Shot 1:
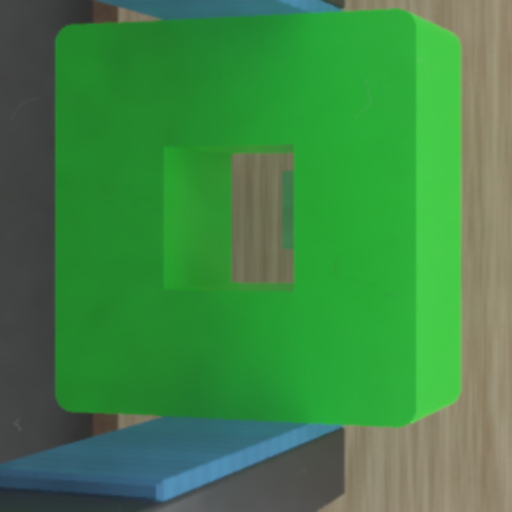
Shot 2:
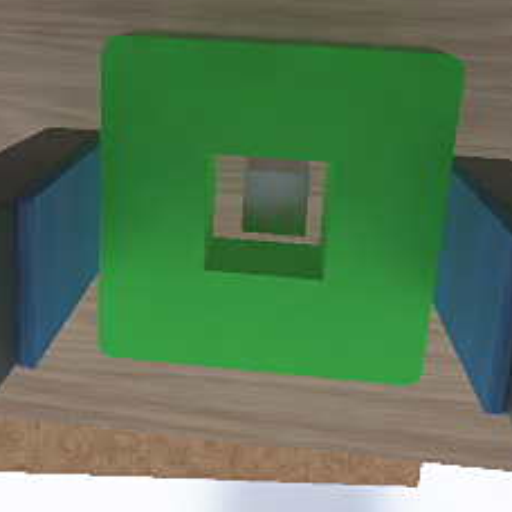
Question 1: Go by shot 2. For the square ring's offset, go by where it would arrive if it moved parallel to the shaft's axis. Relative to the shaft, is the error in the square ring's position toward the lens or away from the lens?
Toward the lens
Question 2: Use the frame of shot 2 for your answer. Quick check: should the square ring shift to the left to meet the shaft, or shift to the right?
It should shift to the right.
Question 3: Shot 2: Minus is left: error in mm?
-1 mm
